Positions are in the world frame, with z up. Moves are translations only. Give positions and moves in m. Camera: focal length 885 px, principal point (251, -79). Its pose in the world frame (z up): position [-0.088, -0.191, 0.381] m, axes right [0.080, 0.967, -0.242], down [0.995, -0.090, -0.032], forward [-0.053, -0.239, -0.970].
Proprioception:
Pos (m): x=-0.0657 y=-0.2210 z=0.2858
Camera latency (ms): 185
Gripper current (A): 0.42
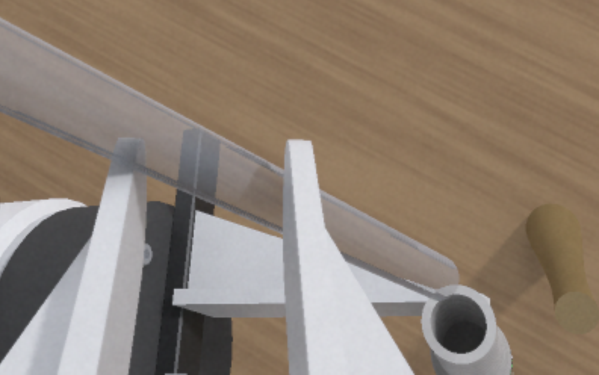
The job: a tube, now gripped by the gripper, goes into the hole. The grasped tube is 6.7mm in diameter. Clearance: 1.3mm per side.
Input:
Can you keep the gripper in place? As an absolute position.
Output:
x=-0.0657 y=-0.2210 z=0.2858
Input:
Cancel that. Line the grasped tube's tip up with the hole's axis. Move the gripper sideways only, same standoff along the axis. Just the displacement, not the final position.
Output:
x=0.0037 y=0.0018 z=0.0021
